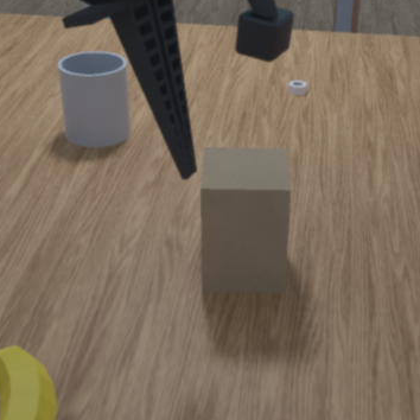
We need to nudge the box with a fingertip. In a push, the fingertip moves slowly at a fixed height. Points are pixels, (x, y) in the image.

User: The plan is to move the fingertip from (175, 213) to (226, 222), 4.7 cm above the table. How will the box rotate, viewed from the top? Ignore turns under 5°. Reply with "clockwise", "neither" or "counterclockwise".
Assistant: counterclockwise
